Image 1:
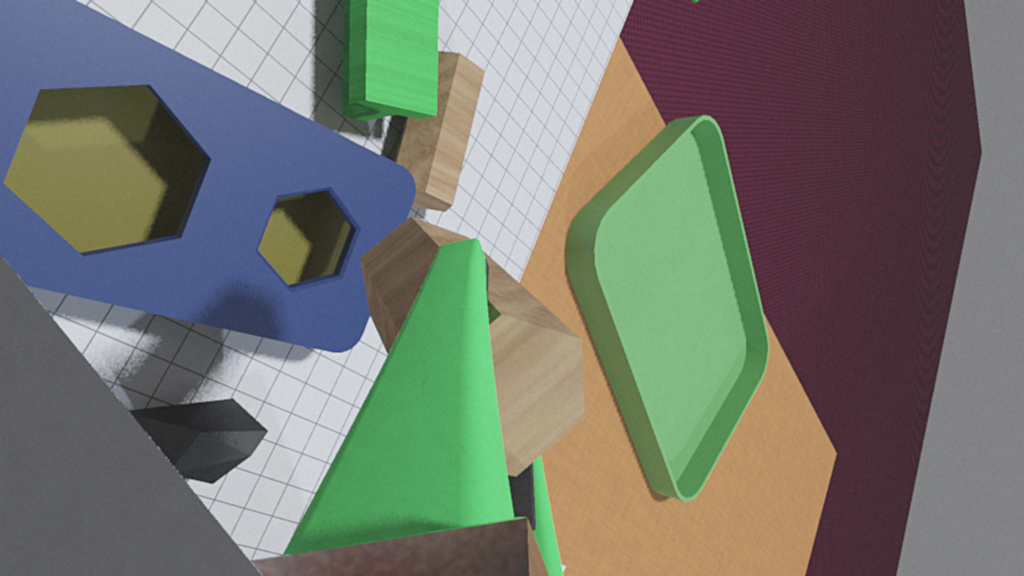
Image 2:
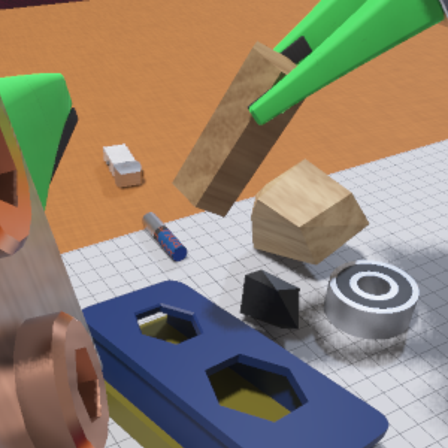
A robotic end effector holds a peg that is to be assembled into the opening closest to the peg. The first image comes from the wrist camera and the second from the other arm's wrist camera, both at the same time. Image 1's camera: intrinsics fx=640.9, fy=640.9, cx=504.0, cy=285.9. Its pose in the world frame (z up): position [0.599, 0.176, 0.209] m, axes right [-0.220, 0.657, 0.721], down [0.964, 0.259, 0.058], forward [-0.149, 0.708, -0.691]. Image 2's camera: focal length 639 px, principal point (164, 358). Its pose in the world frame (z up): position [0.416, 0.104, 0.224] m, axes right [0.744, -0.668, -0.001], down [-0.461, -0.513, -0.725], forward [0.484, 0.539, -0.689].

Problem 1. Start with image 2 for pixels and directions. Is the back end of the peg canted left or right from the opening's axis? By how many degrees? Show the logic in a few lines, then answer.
Leading end at (201, 194)
50 mm back along its center line: (274, 79)
If it were straight, that would be at (226, 59)
The difference has a component of 51.3 px right
At about 2.85 px/mm, that's 51.3 / 2.85 = 18.0 mm
Its back end leans asin(18.0 / 50) = 21° that way, so its leading end points left
So: 21° right

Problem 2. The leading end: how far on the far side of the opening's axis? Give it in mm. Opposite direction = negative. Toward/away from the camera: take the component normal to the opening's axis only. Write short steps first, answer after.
Image 2: leading end at (201, 194), opening at (168, 322)
Image 1: leading end at (419, 276), opening at (311, 239)
Let g be the gap along the axis, d the offset away from image 2's camera, and s the offset to the right in image 2
s ≈ 4.4 mm
In image 2 it looks 52.4 mm out along the axis: 0.84 g + 0.54 d = 52.4
In image 1 it looks -1.5 mm across the axis (down is positive): 0.72 d + 0.69 s = -1.5
Solving: g = 66.4 mm, d = -6.3 mm
So: -6.3

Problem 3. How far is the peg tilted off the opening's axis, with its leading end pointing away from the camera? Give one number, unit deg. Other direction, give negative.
2

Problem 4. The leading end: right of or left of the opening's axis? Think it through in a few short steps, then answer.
Leading end at (201, 194), opening at (168, 322)
Gap along the axis ≈ 66.3 mm
Pushed straight in, it lands at (176, 331)
Its miss has a component of 9.5 px right
Scale that way ≈ 2.16 px/mm
Offset = 9.5 / 2.16 = 4.4 mm
So: right

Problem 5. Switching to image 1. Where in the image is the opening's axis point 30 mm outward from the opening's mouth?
(361, 259)

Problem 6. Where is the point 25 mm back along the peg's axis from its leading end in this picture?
(450, 319)

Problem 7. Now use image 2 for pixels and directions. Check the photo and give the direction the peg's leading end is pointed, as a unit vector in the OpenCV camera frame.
[-0.48, 0.66, 0.58]

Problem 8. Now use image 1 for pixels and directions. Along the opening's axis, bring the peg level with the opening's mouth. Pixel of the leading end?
(291, 226)

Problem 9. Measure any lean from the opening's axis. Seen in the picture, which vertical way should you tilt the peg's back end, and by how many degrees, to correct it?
Up, 13°

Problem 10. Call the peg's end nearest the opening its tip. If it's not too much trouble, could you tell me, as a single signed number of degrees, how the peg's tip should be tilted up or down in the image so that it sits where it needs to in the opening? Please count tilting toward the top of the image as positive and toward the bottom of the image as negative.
-13°

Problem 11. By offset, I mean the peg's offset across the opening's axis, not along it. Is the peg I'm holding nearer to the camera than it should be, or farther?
It's nearer than it should be.

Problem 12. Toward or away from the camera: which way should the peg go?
Away from the camera
